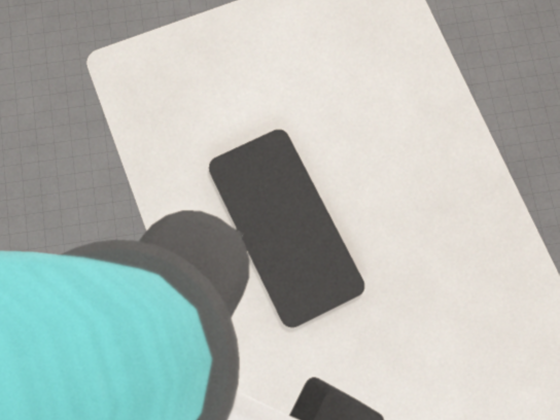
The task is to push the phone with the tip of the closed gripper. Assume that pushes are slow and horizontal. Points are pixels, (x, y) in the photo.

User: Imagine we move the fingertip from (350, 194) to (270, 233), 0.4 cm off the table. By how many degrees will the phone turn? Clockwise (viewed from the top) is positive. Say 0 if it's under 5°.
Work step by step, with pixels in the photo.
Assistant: In the photo, it goes mostly left.
The center of mass is at (284, 225).
The push's line passes through the center of mass.
Pushing left, through the center of mass, slides it with almost no turn.
Answer: 0
